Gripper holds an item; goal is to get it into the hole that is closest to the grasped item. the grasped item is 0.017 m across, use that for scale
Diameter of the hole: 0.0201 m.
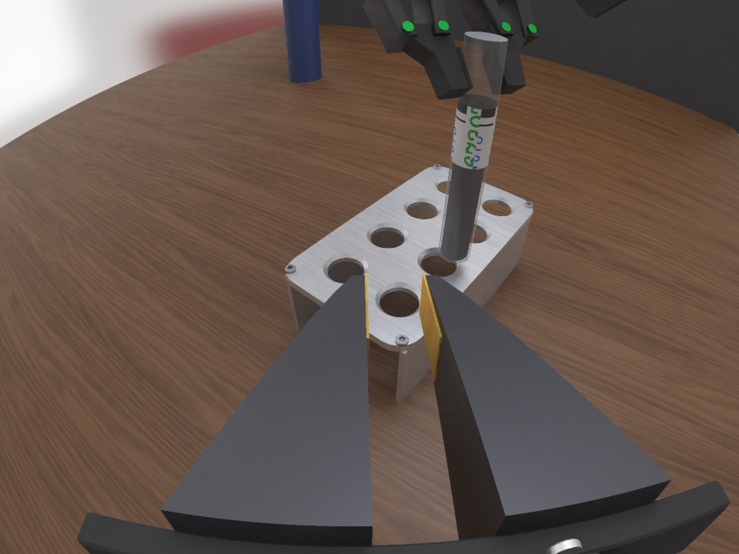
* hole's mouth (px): (439, 261)
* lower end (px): (453, 253)
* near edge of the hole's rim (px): (437, 273)
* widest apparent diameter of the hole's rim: 37 px
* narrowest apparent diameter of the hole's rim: 24 px
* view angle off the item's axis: 49.2°
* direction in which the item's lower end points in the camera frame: [-0.01, 0.70, 0.71]
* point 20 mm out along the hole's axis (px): (443, 232)
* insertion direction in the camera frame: [0.00, 0.72, 0.70]
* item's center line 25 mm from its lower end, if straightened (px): (459, 215)
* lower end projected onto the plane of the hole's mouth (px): (452, 263)

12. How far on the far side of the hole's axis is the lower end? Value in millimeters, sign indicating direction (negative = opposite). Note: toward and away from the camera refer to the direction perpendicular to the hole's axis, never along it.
0.0

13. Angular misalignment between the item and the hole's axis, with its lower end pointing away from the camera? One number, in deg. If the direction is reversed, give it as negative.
0.9

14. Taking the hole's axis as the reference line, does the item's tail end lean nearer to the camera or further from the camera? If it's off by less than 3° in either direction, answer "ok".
ok
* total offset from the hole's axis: 7.1 mm
